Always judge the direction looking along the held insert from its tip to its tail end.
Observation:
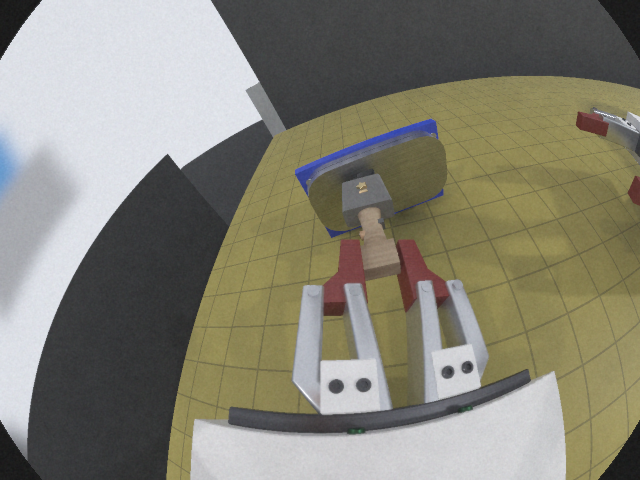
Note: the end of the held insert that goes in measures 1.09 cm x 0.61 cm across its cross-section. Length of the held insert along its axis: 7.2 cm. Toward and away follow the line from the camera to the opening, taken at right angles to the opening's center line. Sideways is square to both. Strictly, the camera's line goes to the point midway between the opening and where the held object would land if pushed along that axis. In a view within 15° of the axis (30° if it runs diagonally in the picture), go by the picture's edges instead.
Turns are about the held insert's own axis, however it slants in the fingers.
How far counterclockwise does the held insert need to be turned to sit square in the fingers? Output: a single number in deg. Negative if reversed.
19.8

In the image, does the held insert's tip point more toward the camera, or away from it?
away
